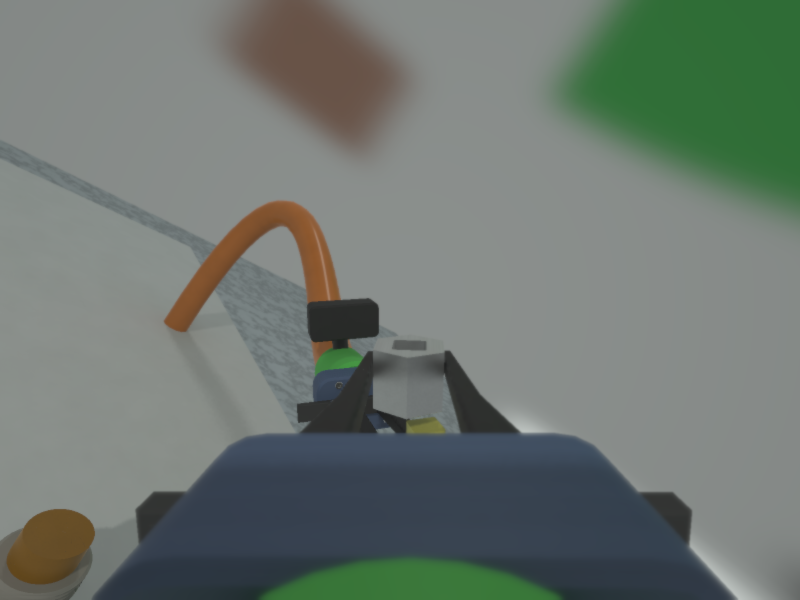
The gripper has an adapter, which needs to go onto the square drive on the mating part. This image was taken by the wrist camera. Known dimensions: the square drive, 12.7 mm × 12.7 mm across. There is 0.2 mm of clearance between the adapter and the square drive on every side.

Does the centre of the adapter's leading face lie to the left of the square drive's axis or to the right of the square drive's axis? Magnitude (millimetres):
Left, 7.1 mm

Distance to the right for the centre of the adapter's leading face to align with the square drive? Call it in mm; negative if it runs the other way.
7.1

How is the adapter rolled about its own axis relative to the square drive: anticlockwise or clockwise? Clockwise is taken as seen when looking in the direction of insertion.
Clockwise

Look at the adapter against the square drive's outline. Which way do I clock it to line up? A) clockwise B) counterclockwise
B

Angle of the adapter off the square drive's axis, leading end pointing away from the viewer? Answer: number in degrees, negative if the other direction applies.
1

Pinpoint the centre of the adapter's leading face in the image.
(408, 402)

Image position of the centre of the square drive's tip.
(425, 425)

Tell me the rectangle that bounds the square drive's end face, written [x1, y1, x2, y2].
[405, 416, 446, 435]

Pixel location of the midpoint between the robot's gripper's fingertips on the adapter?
(409, 357)

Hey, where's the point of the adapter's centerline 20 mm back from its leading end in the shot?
(409, 354)

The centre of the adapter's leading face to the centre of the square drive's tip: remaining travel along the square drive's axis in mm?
9.2 mm

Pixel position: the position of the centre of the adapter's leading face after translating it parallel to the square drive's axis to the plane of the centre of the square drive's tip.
(408, 423)

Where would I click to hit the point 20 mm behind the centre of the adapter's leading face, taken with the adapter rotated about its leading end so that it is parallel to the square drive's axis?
(408, 354)
